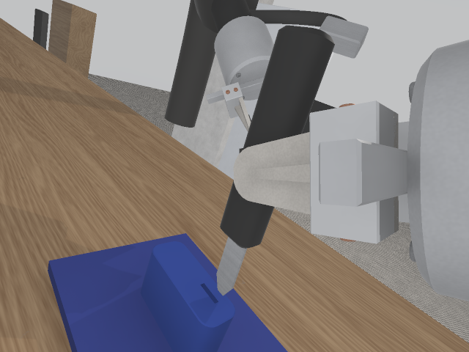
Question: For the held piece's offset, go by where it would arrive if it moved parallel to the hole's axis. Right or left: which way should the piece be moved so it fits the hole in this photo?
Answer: left
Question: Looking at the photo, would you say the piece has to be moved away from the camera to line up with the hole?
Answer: No
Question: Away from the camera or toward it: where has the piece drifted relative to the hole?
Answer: Away from it
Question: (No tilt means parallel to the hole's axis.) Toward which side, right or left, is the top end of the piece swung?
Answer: left
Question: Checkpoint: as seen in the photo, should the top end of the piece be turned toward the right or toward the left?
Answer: right
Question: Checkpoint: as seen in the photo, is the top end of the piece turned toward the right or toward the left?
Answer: left
